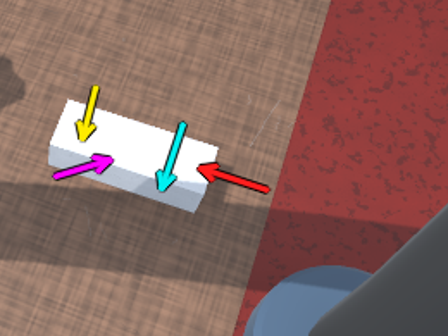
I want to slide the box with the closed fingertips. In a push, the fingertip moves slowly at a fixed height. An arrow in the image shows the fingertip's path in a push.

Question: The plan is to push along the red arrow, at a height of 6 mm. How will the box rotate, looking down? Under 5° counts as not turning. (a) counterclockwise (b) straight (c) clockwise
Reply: b
